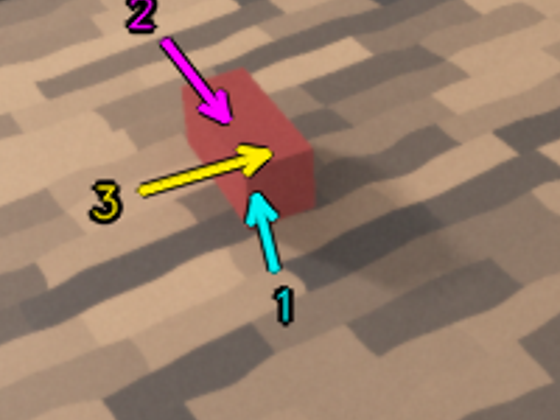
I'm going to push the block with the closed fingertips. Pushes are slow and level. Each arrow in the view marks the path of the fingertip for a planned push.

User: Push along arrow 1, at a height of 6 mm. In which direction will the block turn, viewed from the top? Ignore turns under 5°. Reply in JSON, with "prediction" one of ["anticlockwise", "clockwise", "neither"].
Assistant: {"prediction": "neither"}
